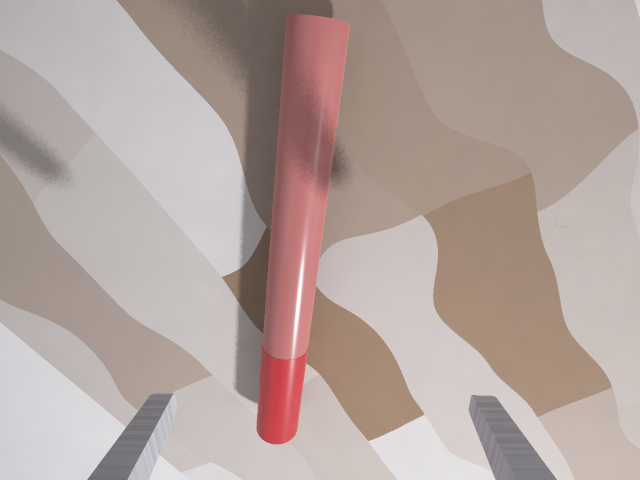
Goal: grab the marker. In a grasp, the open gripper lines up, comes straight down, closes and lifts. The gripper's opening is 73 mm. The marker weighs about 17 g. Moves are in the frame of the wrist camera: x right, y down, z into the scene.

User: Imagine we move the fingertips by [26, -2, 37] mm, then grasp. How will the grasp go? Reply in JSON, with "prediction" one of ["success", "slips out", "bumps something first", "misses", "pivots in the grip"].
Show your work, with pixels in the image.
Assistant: Open fingertips: [292, 348] and [503, 349]
Their height above the table: 10 mm
Way in: a finger hits the marker at [283, 359].
Answer: {"prediction": "bumps something first"}

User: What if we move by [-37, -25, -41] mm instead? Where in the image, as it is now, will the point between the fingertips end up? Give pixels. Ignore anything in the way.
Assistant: [60, 349]

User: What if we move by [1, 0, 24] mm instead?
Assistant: [324, 368]
